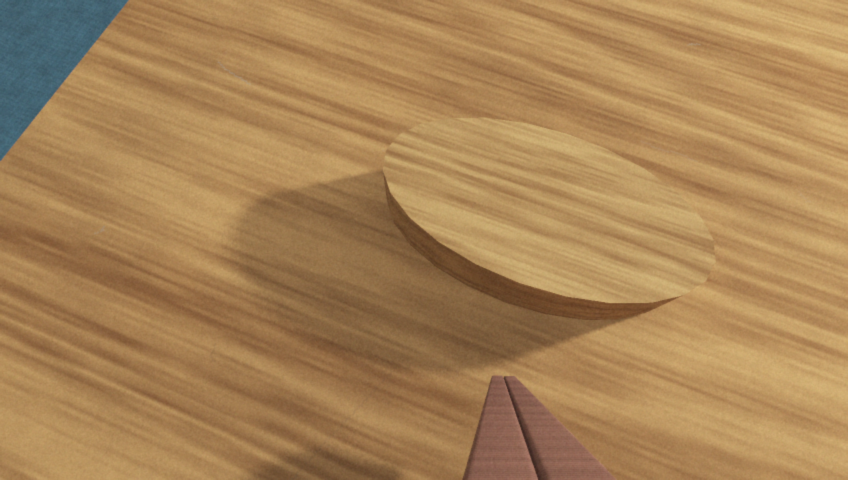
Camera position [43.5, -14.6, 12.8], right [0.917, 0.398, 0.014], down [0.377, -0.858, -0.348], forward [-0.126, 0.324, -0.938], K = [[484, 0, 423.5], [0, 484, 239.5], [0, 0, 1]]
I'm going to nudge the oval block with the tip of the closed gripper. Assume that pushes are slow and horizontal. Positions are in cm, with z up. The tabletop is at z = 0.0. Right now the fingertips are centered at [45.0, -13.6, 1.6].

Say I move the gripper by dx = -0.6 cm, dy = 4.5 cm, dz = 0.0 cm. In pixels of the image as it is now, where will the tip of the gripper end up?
[538, 219]

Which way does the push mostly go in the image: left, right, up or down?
up

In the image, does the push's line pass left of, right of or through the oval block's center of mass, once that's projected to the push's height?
Through it

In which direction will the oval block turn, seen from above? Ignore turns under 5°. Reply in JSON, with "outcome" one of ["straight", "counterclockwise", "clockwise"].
{"outcome": "straight"}
